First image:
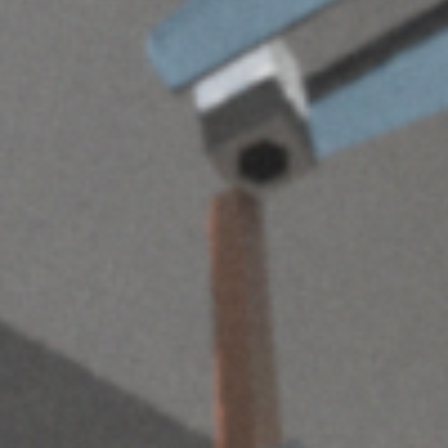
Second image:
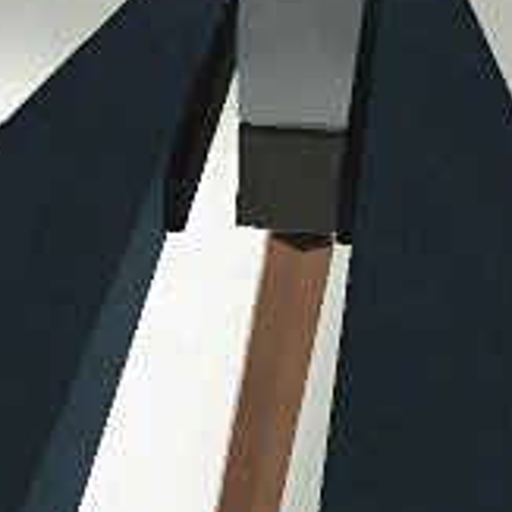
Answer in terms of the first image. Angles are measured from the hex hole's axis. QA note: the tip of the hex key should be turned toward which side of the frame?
Left
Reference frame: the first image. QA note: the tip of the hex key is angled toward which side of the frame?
Right
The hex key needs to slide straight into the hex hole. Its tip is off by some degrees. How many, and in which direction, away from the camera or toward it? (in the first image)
8 degrees, away from the camera.
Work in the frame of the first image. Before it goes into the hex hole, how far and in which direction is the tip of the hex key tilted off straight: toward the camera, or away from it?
8° away from the camera
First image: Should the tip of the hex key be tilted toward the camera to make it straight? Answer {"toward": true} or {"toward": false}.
{"toward": true}
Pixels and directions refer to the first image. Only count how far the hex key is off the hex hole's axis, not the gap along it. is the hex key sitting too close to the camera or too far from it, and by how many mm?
too far from the camera, 1.6 mm
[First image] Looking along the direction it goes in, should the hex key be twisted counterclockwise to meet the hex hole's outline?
Yes.
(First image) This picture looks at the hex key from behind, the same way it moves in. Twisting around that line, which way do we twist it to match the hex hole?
Counterclockwise.
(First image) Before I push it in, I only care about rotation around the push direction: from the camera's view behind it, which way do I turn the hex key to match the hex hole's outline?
Counterclockwise
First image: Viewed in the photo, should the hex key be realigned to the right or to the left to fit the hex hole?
Right
